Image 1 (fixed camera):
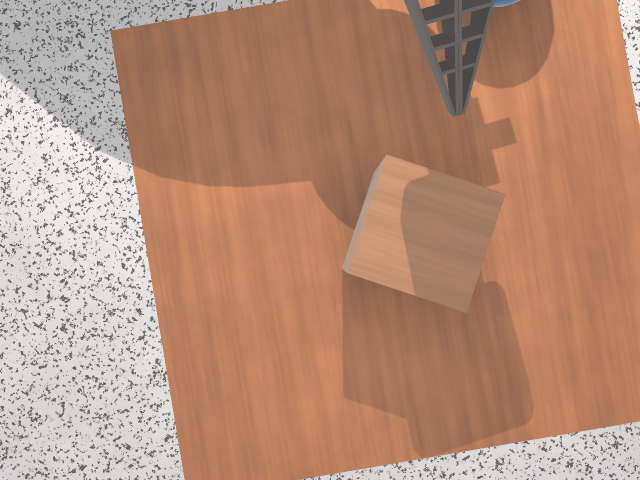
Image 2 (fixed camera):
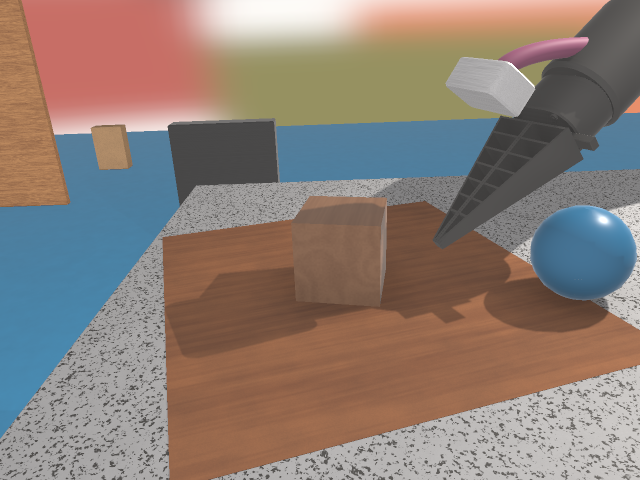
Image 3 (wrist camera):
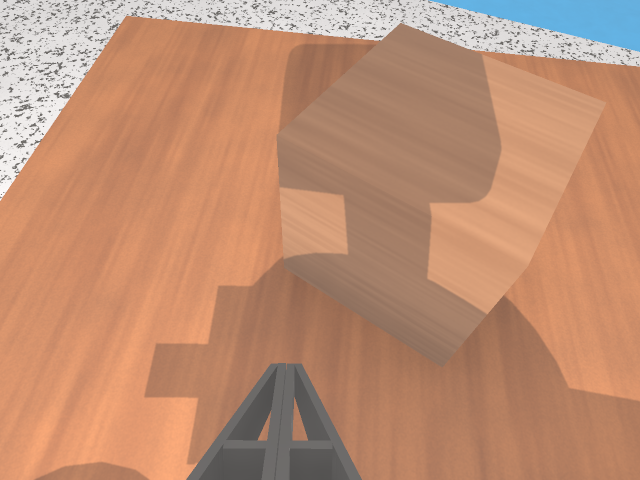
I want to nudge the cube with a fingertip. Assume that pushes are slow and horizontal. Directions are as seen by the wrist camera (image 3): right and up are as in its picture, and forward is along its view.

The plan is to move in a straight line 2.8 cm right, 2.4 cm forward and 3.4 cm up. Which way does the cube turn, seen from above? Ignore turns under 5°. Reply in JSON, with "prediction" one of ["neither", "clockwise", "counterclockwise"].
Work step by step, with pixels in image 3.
The push goes from [286, 378] to [392, 232].
In image 3, it goes mostly up.
The center of mass is at [421, 197]. Projected to the push's height, it's at [426, 184].
The push's line passes through the center of mass.
Pushing up, through the center of mass, slides it with almost no turn.
Answer: {"prediction": "neither"}
